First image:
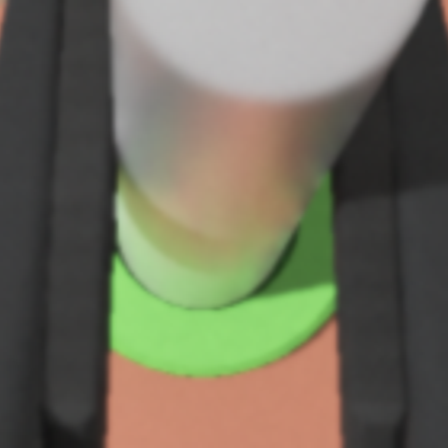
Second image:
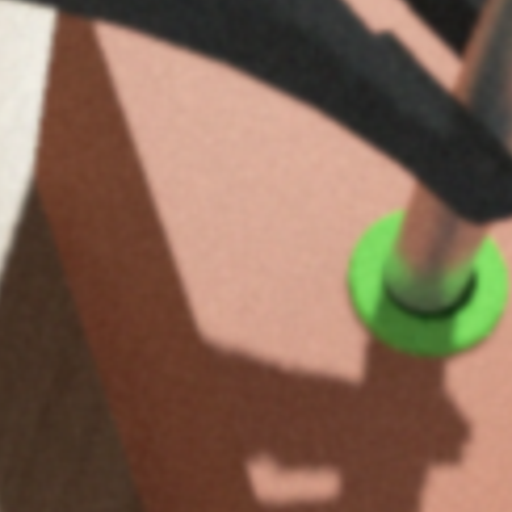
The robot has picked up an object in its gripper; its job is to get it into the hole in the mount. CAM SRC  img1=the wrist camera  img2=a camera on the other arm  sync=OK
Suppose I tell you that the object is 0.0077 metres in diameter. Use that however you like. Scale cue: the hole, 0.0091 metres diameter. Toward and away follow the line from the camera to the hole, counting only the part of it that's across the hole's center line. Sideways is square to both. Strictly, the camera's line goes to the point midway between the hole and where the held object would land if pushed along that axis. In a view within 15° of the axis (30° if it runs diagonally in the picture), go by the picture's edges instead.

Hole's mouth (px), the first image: (204, 213)
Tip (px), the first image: (200, 225)
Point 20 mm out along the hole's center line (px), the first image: (218, 155)
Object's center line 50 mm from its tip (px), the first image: (248, 36)
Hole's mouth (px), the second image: (429, 277)
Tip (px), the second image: (424, 272)
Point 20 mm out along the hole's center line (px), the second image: (473, 175)
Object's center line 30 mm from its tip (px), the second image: (491, 114)
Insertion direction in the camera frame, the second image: [-0.04, 0.36, 0.93]
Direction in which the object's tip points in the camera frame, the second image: [-0.04, 0.36, 0.93]
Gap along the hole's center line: 0.2 mm
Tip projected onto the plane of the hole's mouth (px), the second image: (424, 273)
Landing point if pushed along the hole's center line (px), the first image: (200, 226)
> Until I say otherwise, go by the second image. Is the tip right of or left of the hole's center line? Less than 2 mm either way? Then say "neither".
neither
